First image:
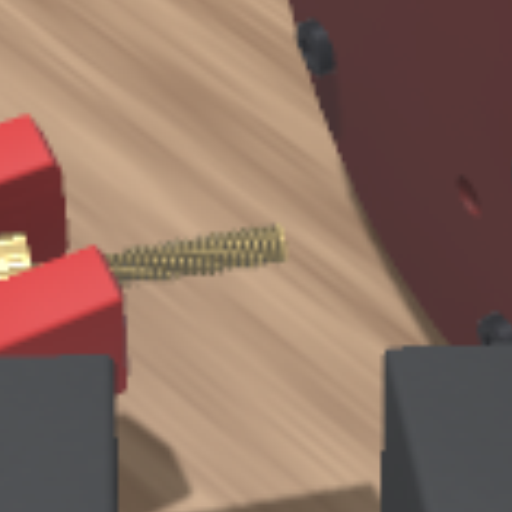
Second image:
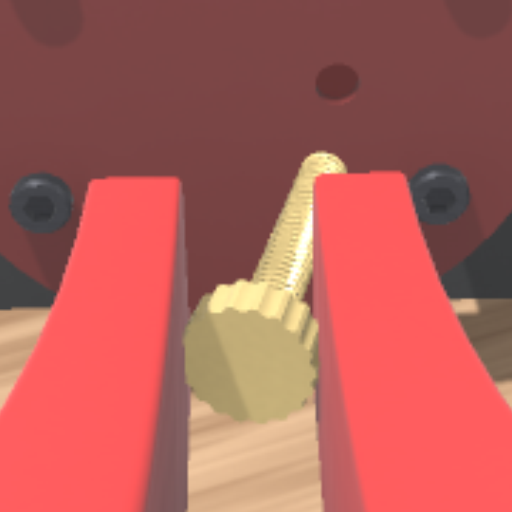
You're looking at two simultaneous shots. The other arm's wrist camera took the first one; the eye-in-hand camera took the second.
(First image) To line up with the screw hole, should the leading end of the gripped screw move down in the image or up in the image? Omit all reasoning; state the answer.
Down

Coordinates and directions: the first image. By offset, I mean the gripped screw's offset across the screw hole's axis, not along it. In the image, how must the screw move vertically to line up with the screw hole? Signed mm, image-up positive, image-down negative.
-2.5 mm

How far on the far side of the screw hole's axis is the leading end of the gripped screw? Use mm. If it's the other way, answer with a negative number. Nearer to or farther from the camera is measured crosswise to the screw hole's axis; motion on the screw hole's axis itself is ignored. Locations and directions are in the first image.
0.2

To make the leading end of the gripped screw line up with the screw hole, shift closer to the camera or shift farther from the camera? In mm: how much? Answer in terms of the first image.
Closer, 0.2 mm

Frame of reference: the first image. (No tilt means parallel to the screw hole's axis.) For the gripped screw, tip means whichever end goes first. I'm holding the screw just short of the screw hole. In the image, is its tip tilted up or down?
Down

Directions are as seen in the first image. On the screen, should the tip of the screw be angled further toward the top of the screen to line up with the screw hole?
Yes

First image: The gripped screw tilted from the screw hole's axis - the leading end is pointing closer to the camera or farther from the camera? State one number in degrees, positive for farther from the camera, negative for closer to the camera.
-7

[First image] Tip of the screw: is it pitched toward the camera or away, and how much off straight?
Toward, 7°

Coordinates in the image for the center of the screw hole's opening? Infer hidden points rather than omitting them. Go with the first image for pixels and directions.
(468, 195)

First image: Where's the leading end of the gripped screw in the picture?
(283, 242)

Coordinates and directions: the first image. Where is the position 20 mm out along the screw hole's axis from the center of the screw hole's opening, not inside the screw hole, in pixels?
(281, 273)

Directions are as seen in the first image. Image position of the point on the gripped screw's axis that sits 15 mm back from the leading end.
(125, 267)

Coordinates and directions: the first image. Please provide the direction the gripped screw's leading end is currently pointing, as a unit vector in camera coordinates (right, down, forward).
[0.99, -0.14, 0.08]

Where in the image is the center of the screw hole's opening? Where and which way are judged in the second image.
(337, 84)

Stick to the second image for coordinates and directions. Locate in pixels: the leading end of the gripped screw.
(324, 172)

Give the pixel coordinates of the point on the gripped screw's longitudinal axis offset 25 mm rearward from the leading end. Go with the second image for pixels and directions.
(253, 348)

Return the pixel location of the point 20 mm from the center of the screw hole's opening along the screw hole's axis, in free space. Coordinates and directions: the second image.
(353, 190)

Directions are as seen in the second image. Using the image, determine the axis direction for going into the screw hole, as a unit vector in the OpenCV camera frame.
[-0.02, -0.51, 0.86]

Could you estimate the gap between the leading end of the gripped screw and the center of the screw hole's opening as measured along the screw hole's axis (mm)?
18.7 mm

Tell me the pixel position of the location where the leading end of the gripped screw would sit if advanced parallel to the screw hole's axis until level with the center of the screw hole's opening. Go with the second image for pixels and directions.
(312, 75)

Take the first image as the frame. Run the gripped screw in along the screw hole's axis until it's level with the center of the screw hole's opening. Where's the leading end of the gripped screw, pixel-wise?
(457, 171)
